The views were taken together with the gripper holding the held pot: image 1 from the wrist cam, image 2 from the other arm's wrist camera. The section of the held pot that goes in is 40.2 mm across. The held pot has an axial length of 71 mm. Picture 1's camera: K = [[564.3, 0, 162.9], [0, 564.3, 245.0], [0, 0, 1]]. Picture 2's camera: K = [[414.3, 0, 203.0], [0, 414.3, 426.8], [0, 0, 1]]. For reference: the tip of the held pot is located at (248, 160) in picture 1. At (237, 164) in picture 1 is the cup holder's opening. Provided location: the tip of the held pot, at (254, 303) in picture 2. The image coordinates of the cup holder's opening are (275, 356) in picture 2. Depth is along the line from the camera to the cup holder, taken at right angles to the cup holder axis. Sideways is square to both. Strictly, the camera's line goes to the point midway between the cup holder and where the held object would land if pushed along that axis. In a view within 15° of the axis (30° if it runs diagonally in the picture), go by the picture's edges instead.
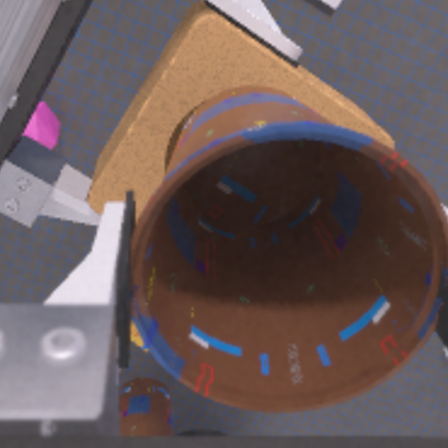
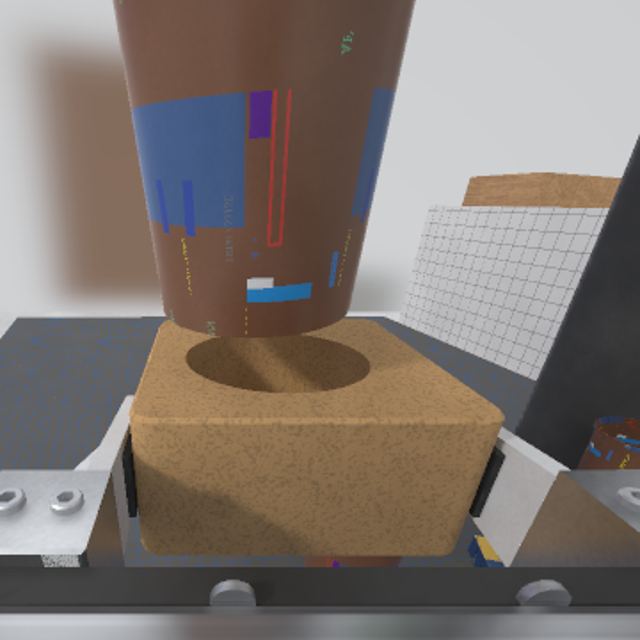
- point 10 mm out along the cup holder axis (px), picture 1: (241, 177)
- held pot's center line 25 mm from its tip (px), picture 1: (257, 190)
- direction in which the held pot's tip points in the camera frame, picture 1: [0.05, -0.41, 0.91]
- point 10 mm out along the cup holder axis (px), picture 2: (278, 315)
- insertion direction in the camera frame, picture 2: [0.00, 0.88, 0.48]
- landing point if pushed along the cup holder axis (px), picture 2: (251, 360)
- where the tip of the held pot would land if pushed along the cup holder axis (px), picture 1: (242, 144)
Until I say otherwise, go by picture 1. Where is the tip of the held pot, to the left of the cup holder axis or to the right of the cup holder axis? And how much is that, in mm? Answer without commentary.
3.5 mm right
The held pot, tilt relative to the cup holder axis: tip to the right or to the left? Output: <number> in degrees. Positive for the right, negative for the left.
1
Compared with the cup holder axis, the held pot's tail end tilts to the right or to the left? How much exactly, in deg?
1° left
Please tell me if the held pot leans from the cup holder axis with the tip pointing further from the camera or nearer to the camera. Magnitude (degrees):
6° further
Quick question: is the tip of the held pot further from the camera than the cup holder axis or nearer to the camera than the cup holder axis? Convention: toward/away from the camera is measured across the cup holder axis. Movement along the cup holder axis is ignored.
nearer
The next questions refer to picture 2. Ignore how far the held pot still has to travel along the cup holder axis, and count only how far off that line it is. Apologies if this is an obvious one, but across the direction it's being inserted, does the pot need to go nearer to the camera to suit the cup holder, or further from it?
further
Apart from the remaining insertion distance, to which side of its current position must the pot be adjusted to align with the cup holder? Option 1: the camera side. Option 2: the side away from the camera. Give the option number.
2
